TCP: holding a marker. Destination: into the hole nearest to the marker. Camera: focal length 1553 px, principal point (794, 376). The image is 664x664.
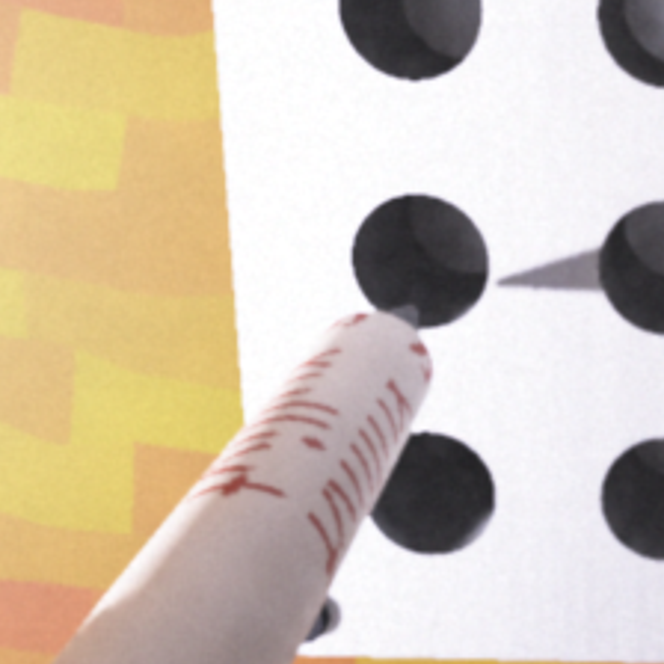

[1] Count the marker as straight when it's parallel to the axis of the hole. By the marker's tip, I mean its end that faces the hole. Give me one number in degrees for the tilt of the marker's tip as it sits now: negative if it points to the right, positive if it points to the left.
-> +3°
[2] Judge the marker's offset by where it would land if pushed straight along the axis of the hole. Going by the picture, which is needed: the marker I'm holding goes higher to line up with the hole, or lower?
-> higher
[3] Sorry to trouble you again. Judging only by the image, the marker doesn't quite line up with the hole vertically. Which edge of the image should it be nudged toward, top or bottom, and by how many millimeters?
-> Top, 3.9 mm
